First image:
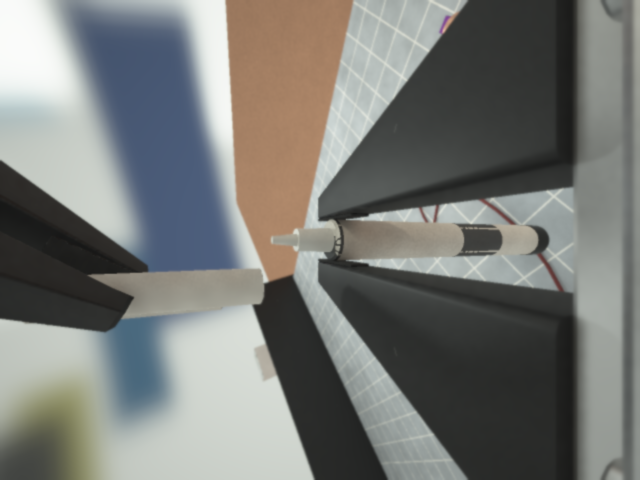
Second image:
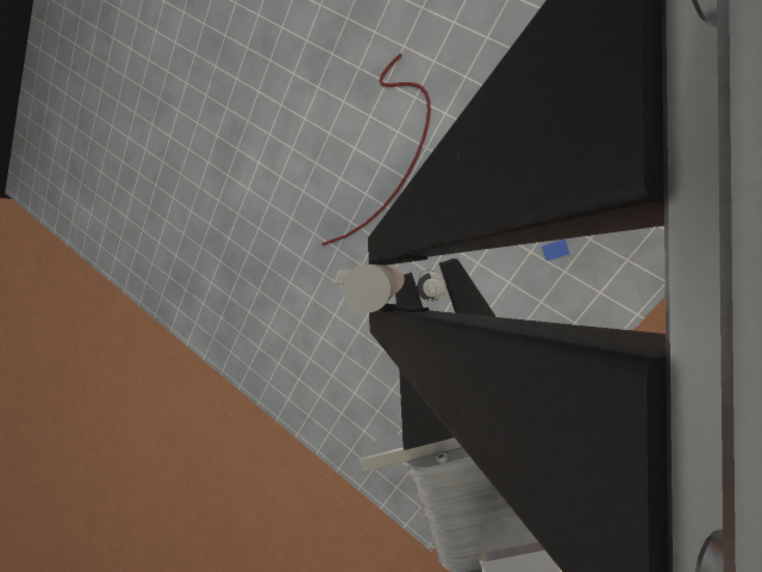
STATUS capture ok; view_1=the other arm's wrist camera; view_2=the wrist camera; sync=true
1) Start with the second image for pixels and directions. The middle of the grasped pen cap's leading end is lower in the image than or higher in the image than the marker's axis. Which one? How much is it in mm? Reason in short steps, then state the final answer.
Leading end at [390, 279], marker at [432, 290]
Gap along the axis ≈ 1.4 mm
Pushed straight on, it lands at [390, 279]
Its miss has a component of 10.5 px toward the top of the picture
Scale that way ≈ 2.76 px/mm
Offset = 10.5 / 2.76 = 3.8 mm
=> 3.8 mm higher

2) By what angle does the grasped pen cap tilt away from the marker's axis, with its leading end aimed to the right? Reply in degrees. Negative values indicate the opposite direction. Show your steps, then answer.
Leading end at [390, 279]
50 mm back along its center line: [366, 288]
If it were straight, that would be at [366, 288]
The difference has a component of 0.0 px to the left
At about 4.66 px/mm, that's 0.0 / 4.66 = 0.0 mm
Its tail end leans asin(0.0 / 50) = 0° that way
=> 0

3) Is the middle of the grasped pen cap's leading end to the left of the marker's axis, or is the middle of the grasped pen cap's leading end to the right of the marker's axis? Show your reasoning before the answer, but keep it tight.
Leading end at [390, 279], marker at [432, 290]
Gap along the axis ≈ 1.4 mm
Pushed straight on, it lands at [390, 279]
Its miss has a component of 42.3 px to the left
Scale that way ≈ 2.78 px/mm
Offset = 42.3 / 2.78 = 15.2 mm
=> left
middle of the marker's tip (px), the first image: [272, 240]
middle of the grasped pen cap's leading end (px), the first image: [260, 285]
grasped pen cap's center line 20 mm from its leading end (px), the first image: [183, 290]
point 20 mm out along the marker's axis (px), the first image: [188, 240]
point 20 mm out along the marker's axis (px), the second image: [434, 294]
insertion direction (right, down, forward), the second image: [0.13, -0.06, 0.99]
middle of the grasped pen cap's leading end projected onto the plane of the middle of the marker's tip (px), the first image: [265, 285]

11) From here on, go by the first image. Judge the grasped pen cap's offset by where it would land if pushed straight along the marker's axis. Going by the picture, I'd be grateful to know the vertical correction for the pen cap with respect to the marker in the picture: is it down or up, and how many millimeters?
Up, 12.5 mm

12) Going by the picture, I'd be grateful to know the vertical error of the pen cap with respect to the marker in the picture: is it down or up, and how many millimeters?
Down, 12.5 mm

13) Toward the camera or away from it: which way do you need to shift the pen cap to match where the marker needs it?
Toward
